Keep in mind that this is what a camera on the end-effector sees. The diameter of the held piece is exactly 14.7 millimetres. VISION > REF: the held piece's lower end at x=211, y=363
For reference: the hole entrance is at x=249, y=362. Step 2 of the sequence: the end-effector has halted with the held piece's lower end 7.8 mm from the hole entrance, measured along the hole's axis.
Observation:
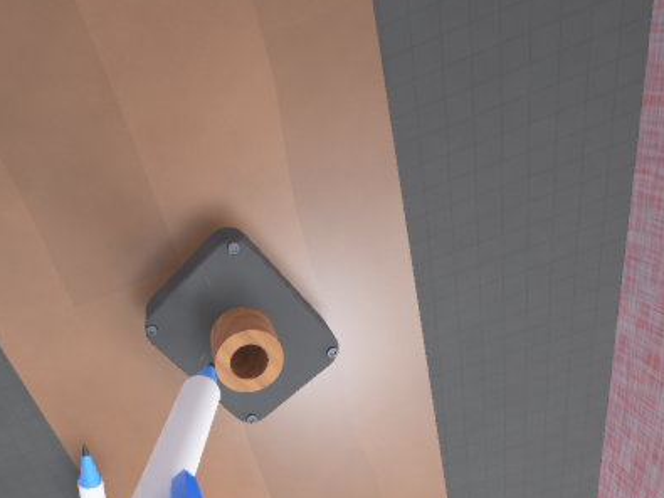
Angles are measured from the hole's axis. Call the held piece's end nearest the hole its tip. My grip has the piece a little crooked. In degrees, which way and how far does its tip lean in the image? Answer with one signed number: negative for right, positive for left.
-14°

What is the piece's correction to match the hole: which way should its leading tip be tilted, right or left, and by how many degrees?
Left, 14 degrees

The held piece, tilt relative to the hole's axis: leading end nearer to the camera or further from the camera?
Further

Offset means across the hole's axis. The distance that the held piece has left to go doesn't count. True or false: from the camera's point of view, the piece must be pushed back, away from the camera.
True

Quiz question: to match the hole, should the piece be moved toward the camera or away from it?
Away from it

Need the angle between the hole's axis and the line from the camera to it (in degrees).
27

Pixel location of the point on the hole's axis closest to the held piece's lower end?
x=251, y=370

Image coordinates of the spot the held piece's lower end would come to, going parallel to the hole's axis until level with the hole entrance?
x=210, y=355
